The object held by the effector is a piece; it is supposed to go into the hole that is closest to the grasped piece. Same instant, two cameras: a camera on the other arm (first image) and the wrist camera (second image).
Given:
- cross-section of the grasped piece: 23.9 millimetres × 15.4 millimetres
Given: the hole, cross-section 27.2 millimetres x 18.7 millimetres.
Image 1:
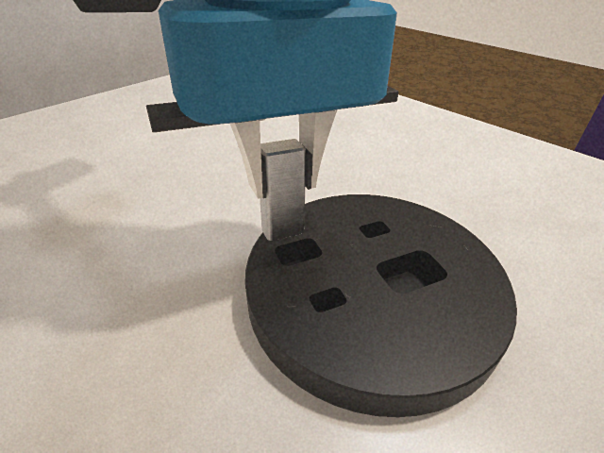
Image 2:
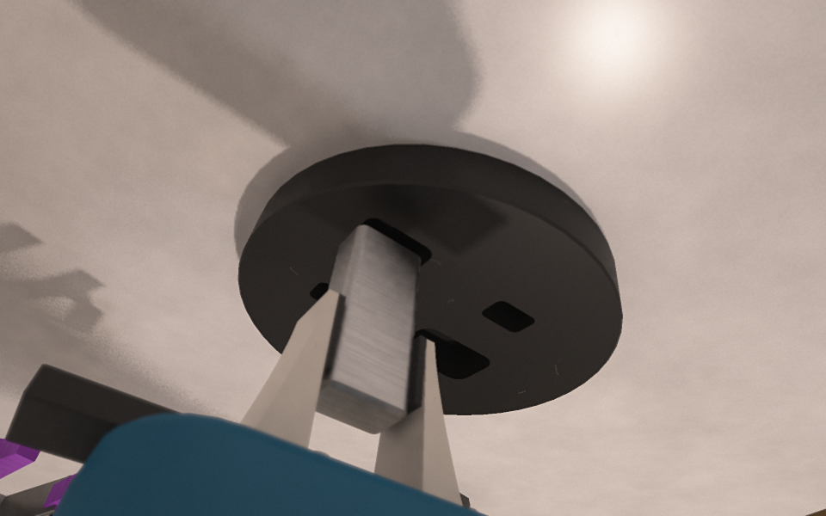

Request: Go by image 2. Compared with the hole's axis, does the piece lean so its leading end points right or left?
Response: Left

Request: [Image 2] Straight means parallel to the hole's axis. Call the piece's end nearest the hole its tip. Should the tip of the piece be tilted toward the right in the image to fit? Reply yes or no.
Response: yes

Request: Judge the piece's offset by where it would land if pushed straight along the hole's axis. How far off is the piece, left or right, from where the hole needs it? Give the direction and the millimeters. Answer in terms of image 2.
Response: 2.9 mm left

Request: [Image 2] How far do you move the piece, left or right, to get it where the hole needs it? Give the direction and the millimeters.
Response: 2.9 mm right

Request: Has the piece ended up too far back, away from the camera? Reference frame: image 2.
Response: No

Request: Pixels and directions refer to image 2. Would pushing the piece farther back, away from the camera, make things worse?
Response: No

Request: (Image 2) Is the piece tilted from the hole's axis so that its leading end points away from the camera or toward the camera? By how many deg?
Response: 4° away

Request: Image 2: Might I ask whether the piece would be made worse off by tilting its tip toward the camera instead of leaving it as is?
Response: No

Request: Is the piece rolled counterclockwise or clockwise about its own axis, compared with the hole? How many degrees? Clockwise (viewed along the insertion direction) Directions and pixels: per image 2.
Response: 1° clockwise
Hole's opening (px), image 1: [298, 251]
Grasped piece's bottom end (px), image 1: [283, 231]
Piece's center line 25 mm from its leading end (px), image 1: [282, 196]
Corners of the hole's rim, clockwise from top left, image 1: [272, 247], [311, 236], [324, 255], [283, 267]
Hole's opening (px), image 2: [390, 247]
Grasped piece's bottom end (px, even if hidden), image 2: [380, 251]
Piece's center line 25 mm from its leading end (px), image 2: [370, 313]
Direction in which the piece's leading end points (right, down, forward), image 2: [0.07, -0.71, 0.71]
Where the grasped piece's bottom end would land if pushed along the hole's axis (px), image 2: [387, 225]
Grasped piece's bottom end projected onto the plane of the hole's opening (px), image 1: [283, 246]

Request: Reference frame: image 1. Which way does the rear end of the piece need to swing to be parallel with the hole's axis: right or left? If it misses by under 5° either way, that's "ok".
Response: ok
